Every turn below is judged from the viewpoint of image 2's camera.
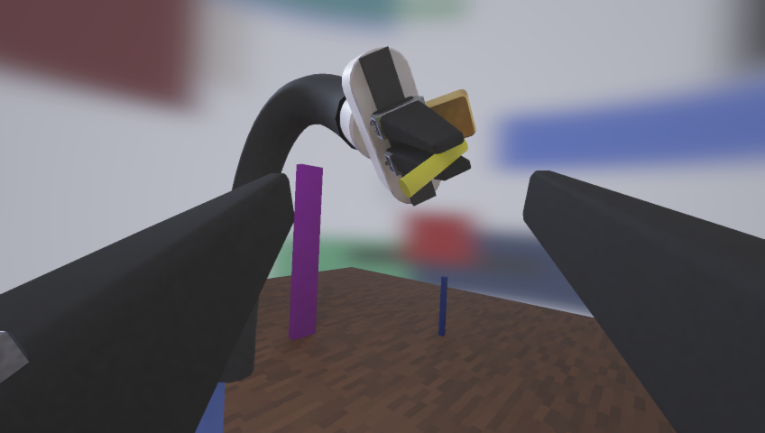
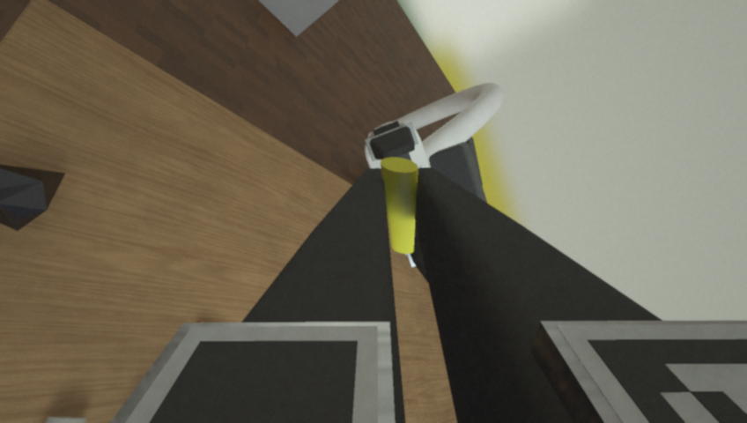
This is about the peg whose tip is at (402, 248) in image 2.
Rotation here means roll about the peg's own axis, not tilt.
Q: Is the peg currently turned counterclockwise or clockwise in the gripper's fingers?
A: Clockwise
